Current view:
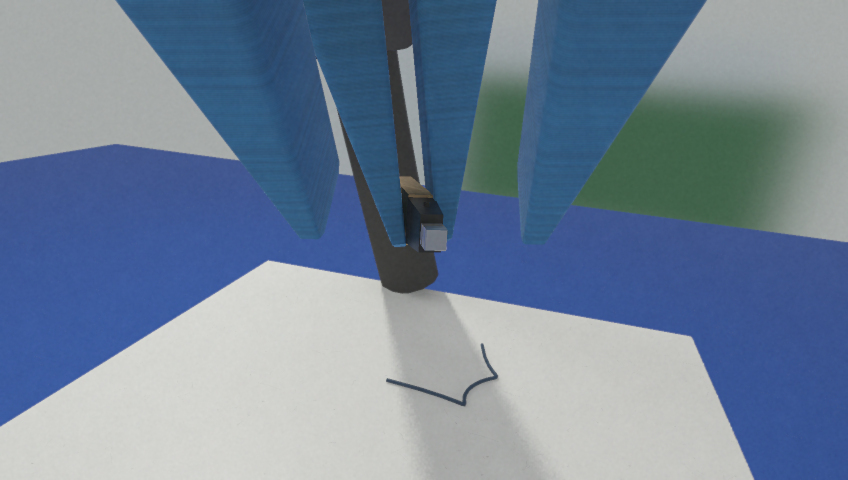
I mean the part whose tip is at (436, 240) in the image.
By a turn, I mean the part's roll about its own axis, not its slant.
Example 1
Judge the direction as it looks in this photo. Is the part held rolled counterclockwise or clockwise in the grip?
Clockwise
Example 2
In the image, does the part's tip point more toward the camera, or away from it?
Toward
